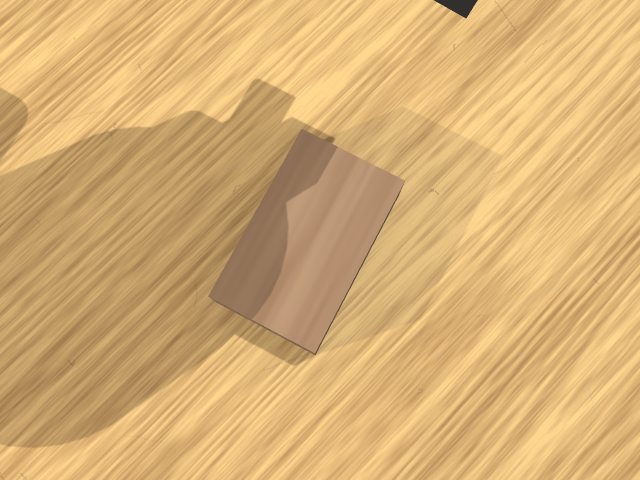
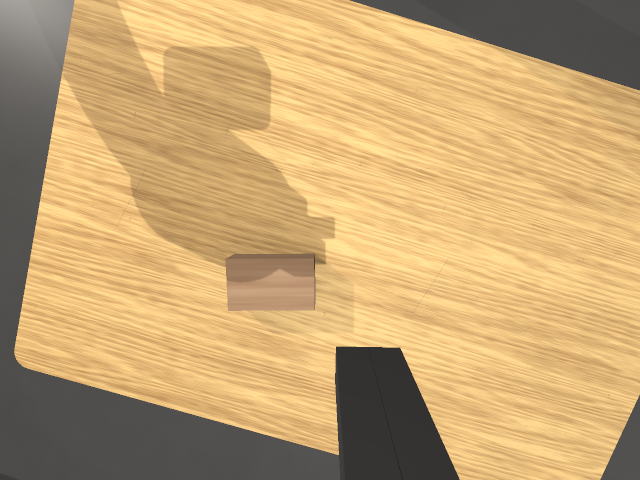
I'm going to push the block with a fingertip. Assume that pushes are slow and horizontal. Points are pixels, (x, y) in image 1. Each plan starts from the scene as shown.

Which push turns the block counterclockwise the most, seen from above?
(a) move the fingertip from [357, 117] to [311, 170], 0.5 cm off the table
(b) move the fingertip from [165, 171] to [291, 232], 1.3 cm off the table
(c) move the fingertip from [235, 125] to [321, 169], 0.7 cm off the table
(a)

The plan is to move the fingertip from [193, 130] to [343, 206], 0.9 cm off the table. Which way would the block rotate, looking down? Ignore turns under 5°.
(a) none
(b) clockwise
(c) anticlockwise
b

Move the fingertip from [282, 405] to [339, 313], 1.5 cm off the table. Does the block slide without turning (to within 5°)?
No

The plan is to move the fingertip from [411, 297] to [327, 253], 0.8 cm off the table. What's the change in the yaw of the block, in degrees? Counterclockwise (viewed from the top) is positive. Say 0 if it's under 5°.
0

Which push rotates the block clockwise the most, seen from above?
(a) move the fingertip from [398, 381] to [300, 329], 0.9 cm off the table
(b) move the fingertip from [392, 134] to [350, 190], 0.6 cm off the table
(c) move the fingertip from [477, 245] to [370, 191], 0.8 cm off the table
(a)
